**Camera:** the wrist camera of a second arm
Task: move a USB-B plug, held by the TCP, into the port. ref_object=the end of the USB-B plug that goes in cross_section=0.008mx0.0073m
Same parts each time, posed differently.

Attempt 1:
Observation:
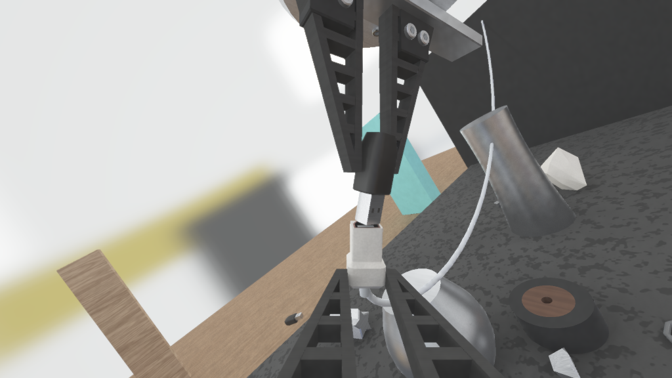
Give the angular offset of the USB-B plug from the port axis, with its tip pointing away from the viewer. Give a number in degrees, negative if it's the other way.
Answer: -1

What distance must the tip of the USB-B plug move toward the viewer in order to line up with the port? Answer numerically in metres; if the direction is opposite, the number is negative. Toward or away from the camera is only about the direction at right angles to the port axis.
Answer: 0.0002
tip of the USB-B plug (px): (366, 222)
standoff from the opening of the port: 0.0009 m

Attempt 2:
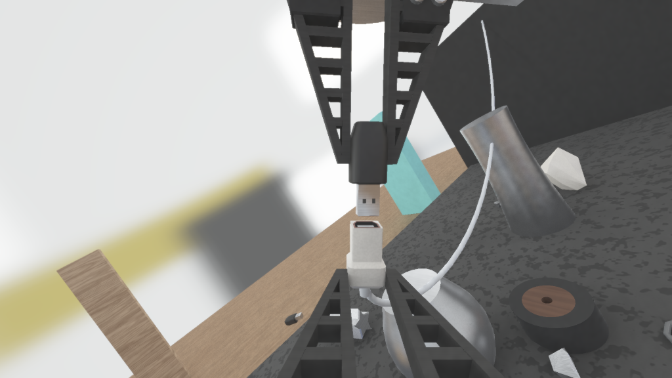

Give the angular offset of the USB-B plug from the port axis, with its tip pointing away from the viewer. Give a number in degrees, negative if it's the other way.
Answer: -2

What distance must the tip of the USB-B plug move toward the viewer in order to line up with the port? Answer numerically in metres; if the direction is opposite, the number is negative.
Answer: -0.0016
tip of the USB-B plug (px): (366, 214)
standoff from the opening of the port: 0.0044 m

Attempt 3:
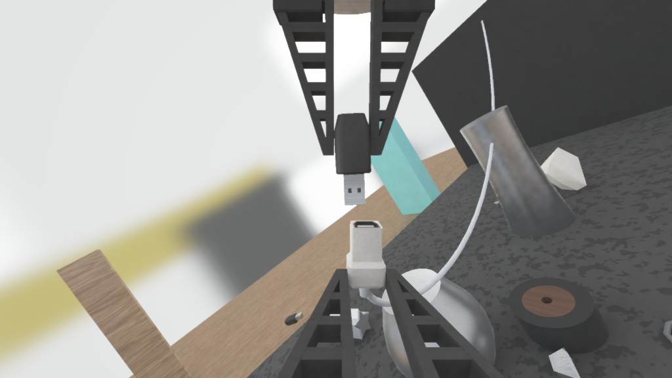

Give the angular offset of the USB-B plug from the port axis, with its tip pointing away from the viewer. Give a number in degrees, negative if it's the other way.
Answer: -2

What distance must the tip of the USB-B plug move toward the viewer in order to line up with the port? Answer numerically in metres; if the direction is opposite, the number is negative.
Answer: 0.0014
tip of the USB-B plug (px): (354, 203)
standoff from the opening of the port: 0.0079 m

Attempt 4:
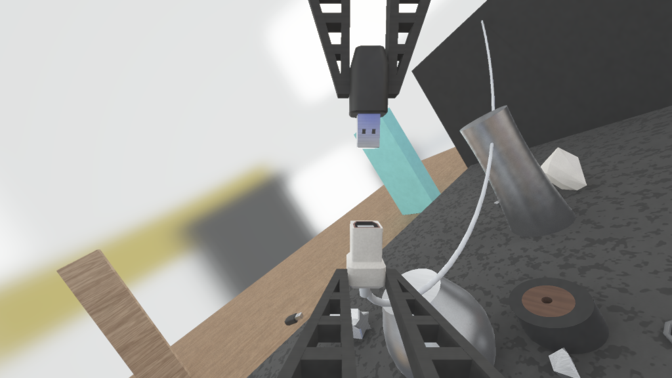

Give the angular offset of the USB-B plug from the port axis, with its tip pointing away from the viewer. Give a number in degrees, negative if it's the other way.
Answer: 0

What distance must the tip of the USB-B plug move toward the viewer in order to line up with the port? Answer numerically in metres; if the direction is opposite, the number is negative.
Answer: 0.0000
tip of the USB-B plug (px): (367, 148)
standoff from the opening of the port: 0.0296 m

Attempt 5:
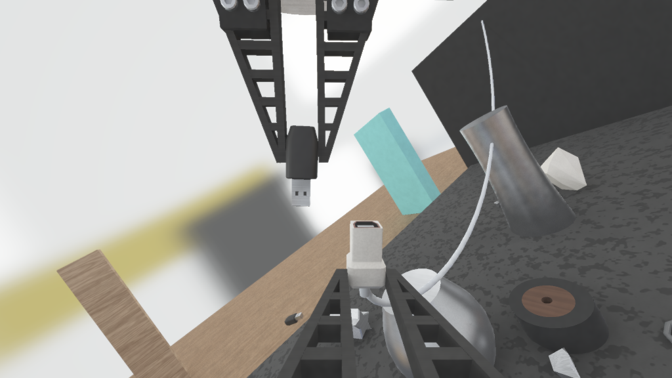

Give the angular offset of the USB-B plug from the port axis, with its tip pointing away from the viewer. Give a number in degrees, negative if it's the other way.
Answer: 0

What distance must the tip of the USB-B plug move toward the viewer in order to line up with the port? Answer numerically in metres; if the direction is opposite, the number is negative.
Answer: 0.0140
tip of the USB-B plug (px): (301, 204)
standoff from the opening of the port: 0.0051 m

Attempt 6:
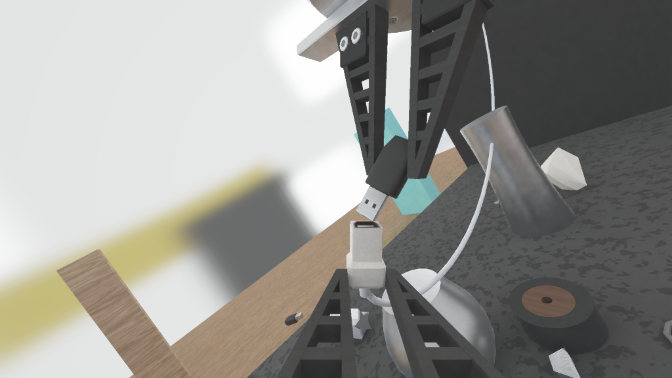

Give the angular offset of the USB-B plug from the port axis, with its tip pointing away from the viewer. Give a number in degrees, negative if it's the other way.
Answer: -6

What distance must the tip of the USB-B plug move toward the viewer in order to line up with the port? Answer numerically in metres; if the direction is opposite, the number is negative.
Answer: 0.0046
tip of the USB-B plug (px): (366, 216)
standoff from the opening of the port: 0.0020 m
